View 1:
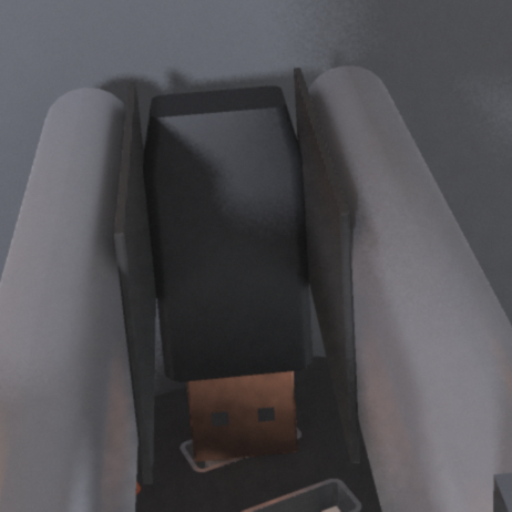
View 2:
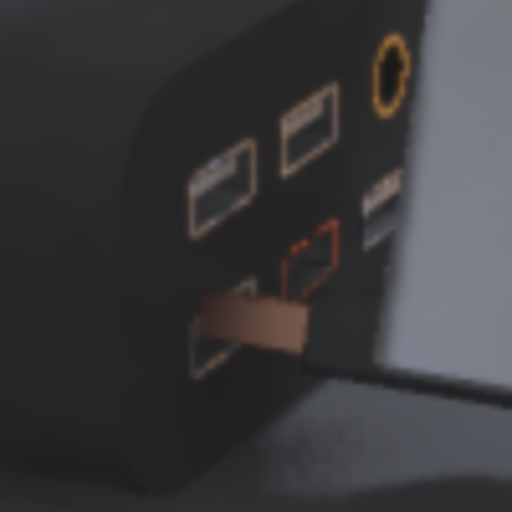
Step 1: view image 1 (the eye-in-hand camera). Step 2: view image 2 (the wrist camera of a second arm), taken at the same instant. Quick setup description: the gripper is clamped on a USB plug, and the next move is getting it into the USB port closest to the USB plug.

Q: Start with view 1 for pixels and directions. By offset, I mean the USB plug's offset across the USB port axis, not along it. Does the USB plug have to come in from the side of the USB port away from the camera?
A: No

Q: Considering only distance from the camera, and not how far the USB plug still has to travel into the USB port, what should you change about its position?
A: Move it farther from the camera

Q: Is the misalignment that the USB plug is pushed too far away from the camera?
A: No

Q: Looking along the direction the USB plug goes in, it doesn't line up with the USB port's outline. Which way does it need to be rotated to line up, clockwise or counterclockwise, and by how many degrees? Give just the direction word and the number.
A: counterclockwise 20.7

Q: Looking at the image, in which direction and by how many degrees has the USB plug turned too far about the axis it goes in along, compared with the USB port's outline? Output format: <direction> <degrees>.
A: clockwise 20.7

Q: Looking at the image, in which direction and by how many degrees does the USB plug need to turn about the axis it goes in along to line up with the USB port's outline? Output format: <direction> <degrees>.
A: counterclockwise 20.7
